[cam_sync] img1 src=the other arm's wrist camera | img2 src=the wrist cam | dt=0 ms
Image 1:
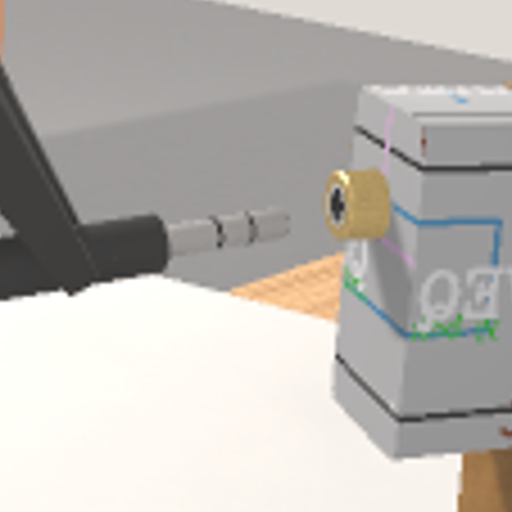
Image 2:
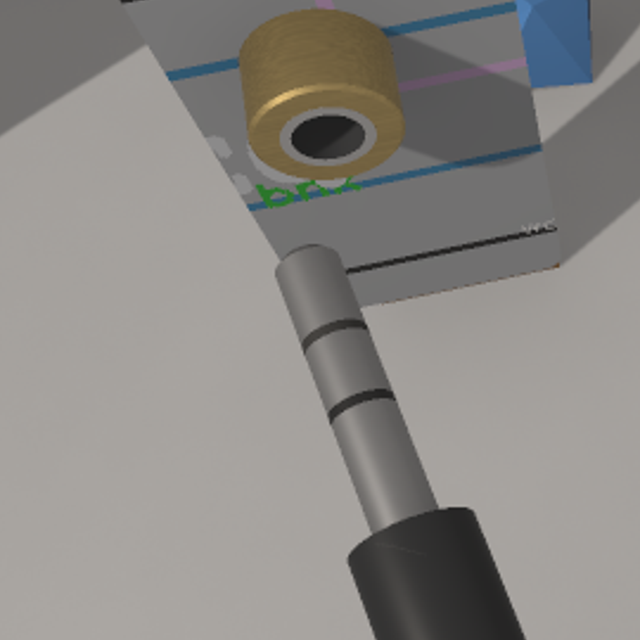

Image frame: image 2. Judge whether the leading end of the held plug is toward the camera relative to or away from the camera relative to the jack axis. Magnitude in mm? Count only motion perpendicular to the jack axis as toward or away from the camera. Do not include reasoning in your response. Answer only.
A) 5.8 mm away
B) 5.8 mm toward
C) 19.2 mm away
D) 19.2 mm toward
A

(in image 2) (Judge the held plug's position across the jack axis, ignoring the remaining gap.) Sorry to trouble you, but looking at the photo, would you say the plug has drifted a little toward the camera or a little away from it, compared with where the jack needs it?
away

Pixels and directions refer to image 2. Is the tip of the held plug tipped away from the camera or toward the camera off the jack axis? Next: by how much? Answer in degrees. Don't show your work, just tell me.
1 deg toward

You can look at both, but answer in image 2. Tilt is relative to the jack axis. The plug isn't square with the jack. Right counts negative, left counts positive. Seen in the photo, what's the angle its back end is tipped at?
-11°

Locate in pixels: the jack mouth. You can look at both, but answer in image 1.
(337, 205)

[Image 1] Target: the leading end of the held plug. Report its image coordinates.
(285, 222)

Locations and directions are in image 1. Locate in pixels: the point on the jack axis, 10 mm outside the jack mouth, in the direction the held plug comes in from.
(292, 206)

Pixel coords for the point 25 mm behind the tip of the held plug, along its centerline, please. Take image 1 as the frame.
(178, 239)

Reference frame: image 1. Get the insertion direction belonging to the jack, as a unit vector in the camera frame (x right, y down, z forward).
[0.93, 0.01, 0.37]

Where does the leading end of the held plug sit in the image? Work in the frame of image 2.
(304, 257)

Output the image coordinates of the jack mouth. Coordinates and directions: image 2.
(328, 137)

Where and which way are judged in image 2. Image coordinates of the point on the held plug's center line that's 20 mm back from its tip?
(374, 439)

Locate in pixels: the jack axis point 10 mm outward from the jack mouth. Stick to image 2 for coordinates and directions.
(342, 227)

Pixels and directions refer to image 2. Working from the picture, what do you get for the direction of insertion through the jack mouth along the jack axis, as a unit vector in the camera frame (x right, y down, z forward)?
[-0.20, -0.92, 0.35]

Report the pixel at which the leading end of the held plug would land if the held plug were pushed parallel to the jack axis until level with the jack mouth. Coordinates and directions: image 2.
(293, 176)

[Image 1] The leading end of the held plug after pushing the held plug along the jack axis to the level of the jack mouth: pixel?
(326, 220)

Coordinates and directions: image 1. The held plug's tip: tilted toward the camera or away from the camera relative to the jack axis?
away

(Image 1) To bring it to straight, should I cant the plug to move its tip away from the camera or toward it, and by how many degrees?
Tip toward the camera, 10°
